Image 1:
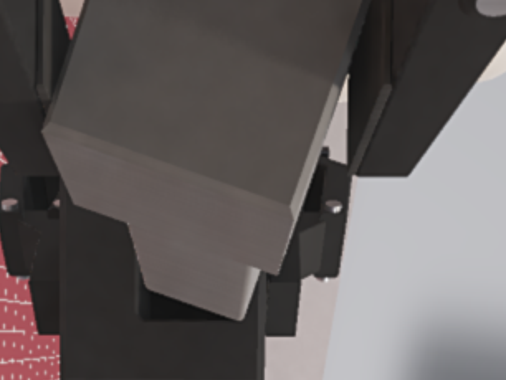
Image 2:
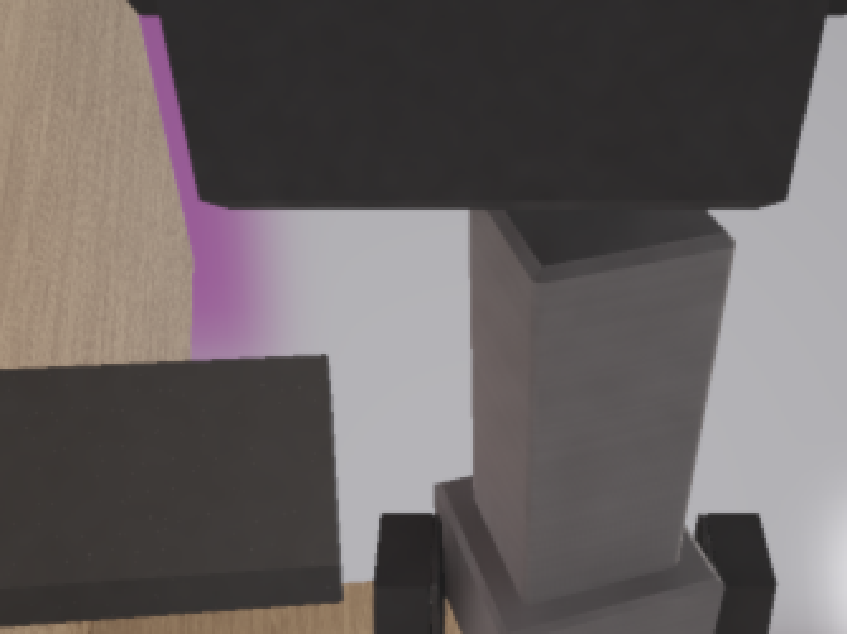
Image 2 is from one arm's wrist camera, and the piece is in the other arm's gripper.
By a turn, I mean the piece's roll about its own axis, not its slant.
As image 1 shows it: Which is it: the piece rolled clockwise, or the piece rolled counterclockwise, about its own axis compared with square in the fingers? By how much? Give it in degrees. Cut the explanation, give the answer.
clockwise, 18.7 degrees
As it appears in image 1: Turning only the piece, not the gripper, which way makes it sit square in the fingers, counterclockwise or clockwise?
counterclockwise
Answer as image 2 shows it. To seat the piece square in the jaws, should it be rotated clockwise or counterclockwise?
clockwise
